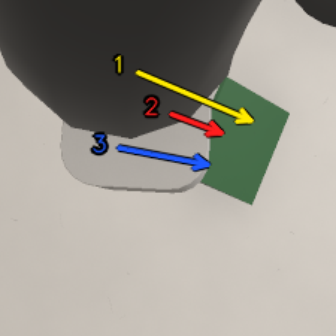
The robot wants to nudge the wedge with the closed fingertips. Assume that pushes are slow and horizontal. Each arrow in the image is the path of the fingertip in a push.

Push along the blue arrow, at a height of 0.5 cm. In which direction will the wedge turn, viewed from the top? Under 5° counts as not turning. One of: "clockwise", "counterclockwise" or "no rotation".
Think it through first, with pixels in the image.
The push goes from [119, 147] to [207, 164].
In the image, it goes mostly right.
The center of mass is at [228, 138].
The push's line passes below the center of mass.
Pushing right, below the center of mass, turns it counterclockwise.
Answer: counterclockwise
